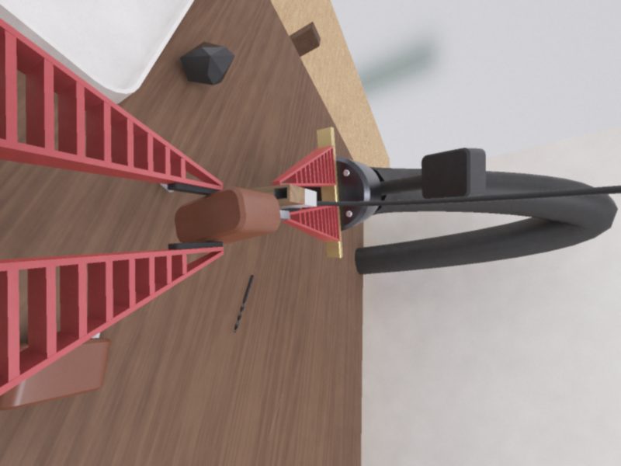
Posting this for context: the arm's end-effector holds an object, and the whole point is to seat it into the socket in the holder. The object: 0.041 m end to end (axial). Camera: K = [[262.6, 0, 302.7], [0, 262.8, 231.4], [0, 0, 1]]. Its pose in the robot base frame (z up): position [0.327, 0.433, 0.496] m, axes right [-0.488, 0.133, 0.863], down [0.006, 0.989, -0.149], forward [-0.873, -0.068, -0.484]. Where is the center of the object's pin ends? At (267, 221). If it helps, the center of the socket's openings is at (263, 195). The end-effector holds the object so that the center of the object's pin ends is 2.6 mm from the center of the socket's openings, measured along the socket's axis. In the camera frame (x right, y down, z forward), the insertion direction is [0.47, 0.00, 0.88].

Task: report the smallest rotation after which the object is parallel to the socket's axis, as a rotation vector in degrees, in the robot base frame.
[0, -1, 0]
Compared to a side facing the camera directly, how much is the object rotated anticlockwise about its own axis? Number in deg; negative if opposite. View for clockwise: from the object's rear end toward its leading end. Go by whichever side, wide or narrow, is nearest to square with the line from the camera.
+15
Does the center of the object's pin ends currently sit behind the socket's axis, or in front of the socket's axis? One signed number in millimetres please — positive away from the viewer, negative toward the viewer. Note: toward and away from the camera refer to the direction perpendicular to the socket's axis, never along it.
-6.8
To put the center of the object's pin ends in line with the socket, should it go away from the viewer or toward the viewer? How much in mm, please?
away, 6.8 mm
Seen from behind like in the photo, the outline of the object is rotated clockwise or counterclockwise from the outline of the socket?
counterclockwise
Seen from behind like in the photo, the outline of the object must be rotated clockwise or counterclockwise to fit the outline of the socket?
clockwise
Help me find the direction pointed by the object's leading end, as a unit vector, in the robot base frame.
[-1.00, 0.00, 0.00]
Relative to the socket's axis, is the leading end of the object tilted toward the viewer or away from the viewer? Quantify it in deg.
toward, 1°
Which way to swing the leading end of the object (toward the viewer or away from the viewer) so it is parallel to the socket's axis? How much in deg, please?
away, 1°
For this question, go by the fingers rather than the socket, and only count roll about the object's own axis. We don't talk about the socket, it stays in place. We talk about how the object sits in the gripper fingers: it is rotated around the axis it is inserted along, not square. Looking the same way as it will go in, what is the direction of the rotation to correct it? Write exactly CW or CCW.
CW
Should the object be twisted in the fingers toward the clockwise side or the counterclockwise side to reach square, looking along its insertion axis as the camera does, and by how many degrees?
the clockwise side, 10 degrees
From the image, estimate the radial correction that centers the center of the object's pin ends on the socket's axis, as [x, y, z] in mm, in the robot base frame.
[0.1, -14.8, -2.6]
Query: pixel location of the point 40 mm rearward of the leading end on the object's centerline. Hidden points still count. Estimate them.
(205, 217)
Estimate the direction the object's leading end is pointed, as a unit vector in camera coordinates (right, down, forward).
[0.49, 0.00, 0.87]
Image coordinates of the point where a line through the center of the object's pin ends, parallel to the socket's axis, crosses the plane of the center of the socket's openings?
(270, 221)
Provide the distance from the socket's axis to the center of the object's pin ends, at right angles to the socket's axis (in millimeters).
15.0 mm
